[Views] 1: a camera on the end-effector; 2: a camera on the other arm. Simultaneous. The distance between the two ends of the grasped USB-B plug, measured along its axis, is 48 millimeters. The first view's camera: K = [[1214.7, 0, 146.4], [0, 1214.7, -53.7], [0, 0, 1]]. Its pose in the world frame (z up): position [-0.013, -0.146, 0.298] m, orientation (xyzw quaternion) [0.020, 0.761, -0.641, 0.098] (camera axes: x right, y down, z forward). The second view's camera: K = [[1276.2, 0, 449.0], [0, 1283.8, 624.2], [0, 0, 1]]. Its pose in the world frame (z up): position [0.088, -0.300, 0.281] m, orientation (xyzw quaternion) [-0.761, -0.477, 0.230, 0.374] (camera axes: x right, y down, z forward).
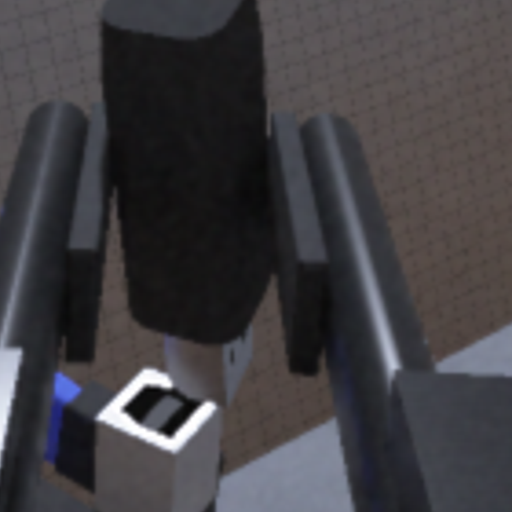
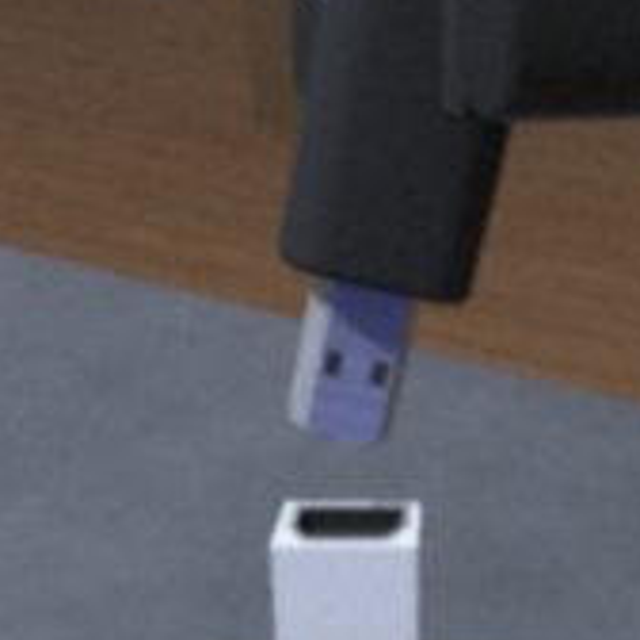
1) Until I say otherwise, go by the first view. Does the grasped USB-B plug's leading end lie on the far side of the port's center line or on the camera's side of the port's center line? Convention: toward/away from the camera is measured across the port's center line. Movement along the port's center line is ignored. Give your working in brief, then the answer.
The first view: tip at [209, 373], port at [160, 408]
The second view: tip at [338, 427], port at [348, 522]
Let g be the gap along the axis, d the offset away from the first view's camera, and s the offset to the right in the first view
s ≈ 5.1 mm
In the first view it looks 3.9 mm out along the axis: 0.8 g + 0.6 d - 0.01 s = 3.9
In the second view it looks -0.5 mm across the axis (right is positive): -0.92 d - 0.39 s = -0.5
Solving: g = 6.2 mm, d = -1.6 mm
Answer: camera's side

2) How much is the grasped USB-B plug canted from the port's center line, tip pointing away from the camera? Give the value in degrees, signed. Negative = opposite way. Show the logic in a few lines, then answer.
If it were straight, the grasped USB-B plug would be seen about 54° from end-on
It's seen about 42° from end-on
Its tail end leans 54 - 42 = 12° towards the camera, so its tip points away from the camera
Answer: 12

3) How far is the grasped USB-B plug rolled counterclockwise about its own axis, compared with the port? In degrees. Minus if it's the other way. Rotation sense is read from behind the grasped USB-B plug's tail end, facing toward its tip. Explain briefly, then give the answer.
Across its tip, its midline runs from [178, 364] to [240, 382]
Matched to the port, that would run from [180, 361] to [239, 385]
So it's rolled about 7° counterclockwise
Answer: 7

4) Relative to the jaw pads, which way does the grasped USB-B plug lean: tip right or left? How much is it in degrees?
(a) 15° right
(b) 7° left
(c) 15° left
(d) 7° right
d

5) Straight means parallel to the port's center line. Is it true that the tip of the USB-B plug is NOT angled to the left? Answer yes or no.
yes

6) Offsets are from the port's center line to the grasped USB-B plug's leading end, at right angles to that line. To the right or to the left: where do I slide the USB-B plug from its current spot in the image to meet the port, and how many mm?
To the left, 5.1 mm

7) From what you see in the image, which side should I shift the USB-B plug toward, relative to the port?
The left
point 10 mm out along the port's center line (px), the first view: [164, 330]
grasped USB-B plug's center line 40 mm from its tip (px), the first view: [184, 70]
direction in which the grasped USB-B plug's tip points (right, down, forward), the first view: [0.08, 0.88, 0.47]
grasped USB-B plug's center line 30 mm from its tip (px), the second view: [427, 18]
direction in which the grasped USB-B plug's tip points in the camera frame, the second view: [-0.24, 0.89, 0.39]
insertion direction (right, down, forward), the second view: [0.00, 0.92, 0.40]
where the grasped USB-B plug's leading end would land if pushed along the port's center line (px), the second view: [341, 501]
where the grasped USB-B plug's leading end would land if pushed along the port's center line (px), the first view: [206, 420]
